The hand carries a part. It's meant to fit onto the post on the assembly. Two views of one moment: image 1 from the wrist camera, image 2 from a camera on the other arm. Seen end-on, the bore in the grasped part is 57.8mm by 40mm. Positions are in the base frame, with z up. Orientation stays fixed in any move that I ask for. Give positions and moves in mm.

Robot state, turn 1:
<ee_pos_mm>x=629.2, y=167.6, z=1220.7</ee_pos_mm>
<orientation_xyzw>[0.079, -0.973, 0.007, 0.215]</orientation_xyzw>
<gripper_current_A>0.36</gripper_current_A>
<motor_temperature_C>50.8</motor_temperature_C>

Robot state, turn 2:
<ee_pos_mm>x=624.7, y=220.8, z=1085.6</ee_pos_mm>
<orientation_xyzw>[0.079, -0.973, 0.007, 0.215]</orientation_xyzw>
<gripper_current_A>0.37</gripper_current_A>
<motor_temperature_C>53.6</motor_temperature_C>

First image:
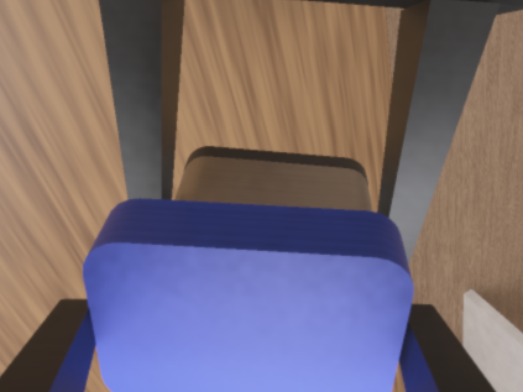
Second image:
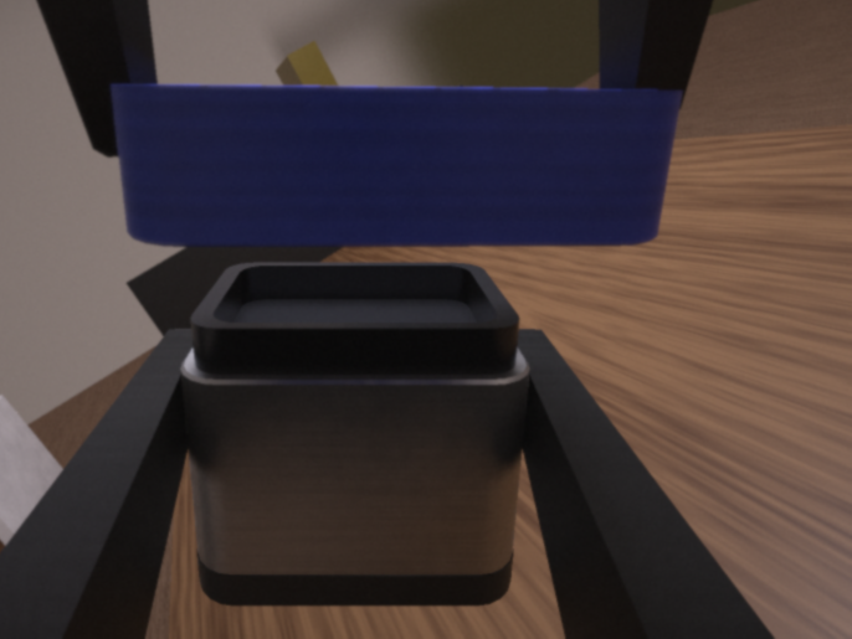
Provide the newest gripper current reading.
0.37 A
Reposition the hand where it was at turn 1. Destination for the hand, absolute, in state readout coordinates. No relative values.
x=629.2, y=167.6, z=1220.7
